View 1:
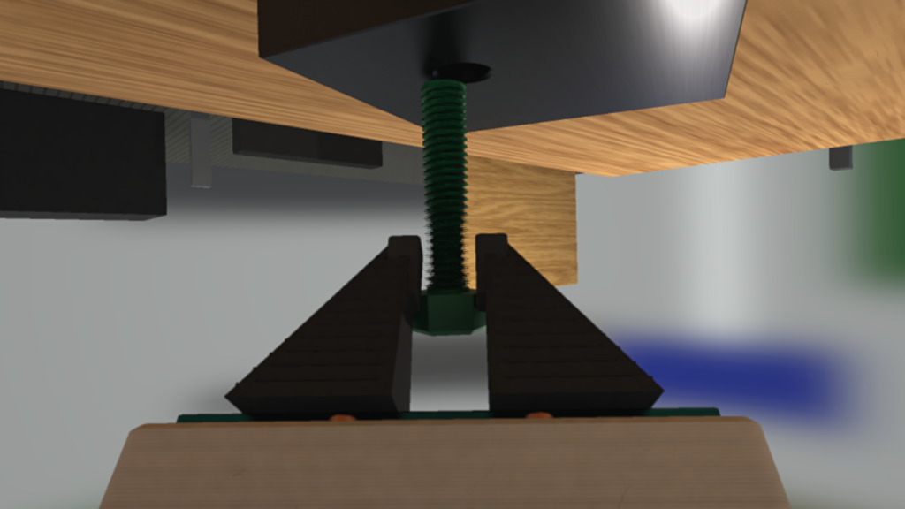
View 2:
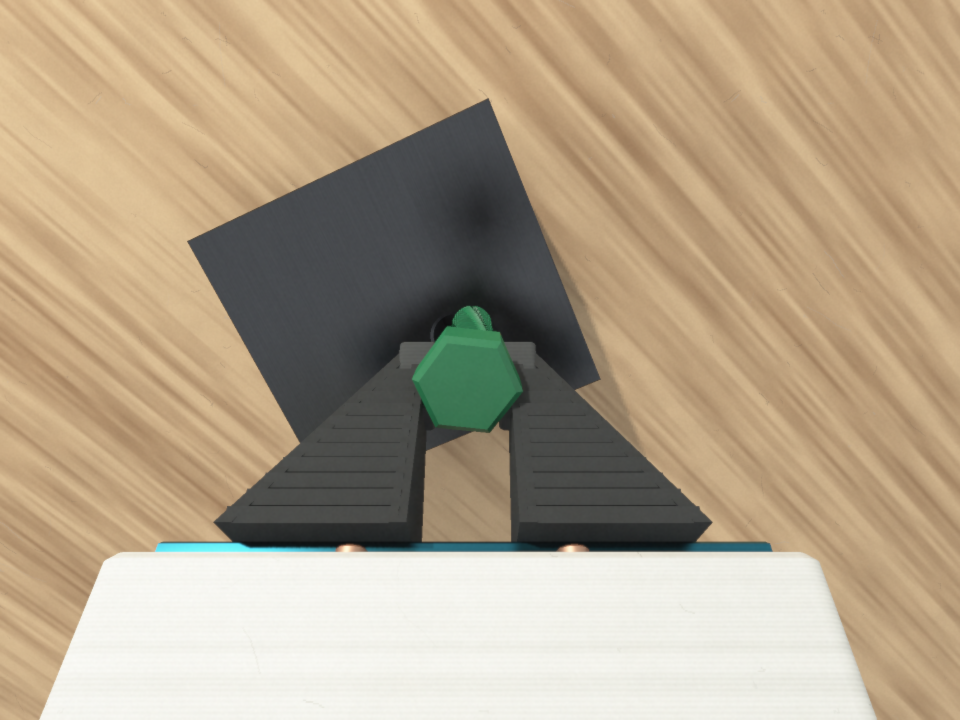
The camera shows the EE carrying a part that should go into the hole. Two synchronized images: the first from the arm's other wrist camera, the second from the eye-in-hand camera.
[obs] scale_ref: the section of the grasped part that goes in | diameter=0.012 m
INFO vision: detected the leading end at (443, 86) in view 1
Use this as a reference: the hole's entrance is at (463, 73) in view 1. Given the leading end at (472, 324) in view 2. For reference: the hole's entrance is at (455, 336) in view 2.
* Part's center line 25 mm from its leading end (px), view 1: (445, 183)
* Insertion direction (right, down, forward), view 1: [-0.02, -1.00, 0.00]
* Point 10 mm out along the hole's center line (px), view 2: (453, 343)
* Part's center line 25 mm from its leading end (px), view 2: (470, 343)
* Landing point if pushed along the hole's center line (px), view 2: (472, 323)
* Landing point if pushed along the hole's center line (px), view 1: (443, 79)

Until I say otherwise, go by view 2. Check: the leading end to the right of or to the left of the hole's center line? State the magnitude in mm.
5.2 mm right

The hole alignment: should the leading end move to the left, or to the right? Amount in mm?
5.2 mm left

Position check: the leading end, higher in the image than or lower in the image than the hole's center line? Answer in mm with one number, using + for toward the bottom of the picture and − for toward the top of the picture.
-3.9

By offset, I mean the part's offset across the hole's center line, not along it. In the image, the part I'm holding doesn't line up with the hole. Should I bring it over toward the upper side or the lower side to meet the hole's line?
lower
